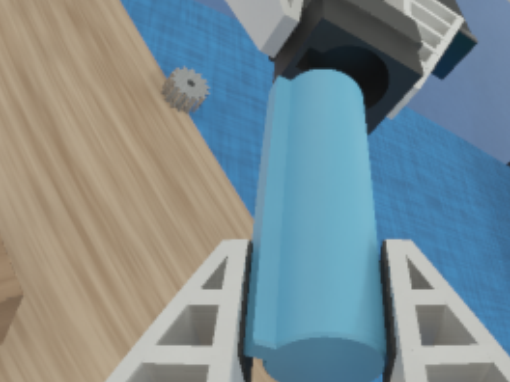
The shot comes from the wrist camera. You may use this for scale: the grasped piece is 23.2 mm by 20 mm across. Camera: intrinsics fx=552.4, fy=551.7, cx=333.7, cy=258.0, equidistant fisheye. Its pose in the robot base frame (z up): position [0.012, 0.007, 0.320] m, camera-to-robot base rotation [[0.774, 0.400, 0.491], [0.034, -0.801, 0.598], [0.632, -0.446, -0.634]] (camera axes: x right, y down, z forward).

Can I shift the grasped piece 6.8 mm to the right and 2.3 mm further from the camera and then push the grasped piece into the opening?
No. Roll the grasped piece 5.6 degrees clockwise, as seen from its tail end. Then make that move, and slide it straight in.

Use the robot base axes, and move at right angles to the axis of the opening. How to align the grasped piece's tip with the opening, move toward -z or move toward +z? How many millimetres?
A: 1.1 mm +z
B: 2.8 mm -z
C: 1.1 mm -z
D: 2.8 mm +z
D

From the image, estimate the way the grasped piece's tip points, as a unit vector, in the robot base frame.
[-0.01, 1.00, -0.07]

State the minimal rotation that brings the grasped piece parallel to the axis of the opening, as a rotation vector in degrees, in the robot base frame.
[1, 0, 1]

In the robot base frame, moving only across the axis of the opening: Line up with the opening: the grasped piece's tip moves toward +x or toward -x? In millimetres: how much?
6.6 mm +x

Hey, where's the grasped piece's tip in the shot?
(322, 102)

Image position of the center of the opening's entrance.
(348, 80)

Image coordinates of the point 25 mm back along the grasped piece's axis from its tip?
(323, 167)

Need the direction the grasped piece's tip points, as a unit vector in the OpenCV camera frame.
[-0.02, -0.77, 0.64]

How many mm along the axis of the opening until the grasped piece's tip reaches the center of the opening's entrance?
12.6 mm

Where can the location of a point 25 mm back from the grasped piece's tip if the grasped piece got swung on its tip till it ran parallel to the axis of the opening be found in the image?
(323, 169)

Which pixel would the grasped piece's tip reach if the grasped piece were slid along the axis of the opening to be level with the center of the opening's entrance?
(322, 74)

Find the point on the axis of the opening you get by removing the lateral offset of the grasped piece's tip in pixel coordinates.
(350, 108)
